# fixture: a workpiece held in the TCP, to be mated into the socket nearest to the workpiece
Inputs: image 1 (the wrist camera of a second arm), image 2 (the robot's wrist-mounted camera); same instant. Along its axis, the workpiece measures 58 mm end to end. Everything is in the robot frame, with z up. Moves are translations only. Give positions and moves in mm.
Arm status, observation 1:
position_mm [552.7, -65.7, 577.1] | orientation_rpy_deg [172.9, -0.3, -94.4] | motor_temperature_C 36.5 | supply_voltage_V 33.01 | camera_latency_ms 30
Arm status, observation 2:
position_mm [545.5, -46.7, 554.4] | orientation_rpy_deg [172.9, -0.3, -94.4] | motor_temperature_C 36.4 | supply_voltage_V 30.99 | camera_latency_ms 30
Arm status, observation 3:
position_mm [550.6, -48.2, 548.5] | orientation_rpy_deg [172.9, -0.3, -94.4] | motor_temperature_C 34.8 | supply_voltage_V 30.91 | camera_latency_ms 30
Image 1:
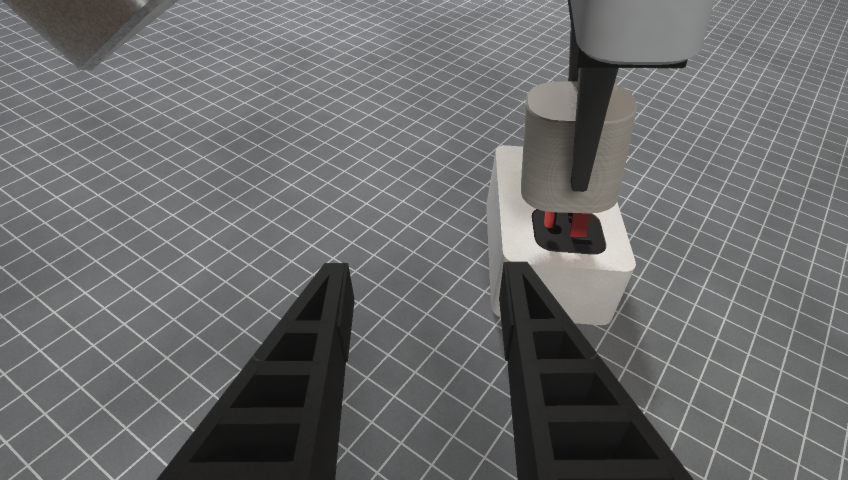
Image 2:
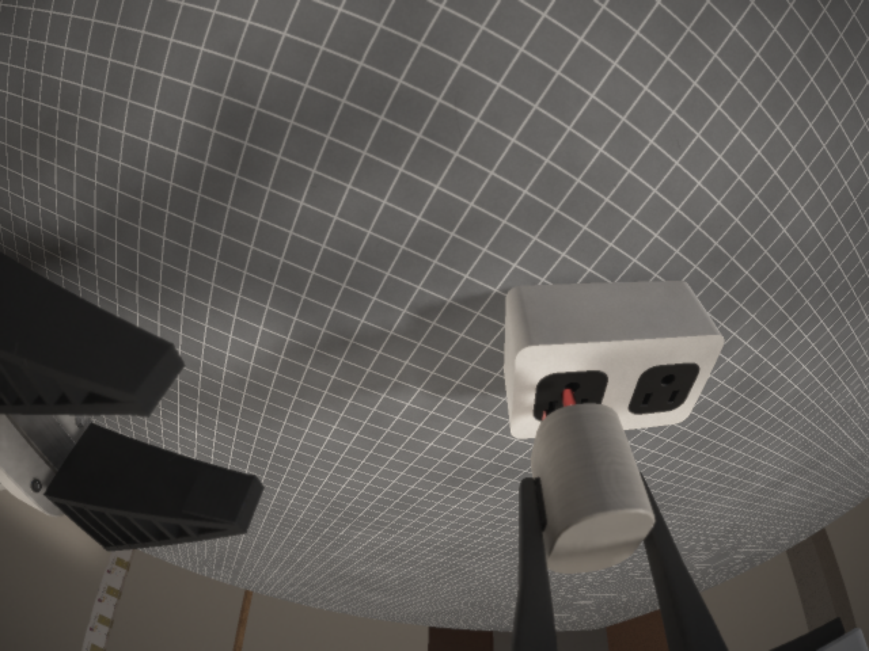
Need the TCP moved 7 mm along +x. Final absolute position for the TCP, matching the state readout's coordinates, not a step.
[557.6, -48.2, 548.5]
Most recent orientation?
[172.9, -0.3, -94.4]
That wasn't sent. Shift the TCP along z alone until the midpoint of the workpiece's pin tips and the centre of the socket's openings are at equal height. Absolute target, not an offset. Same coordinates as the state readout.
[550.6, -48.2, 542.6]
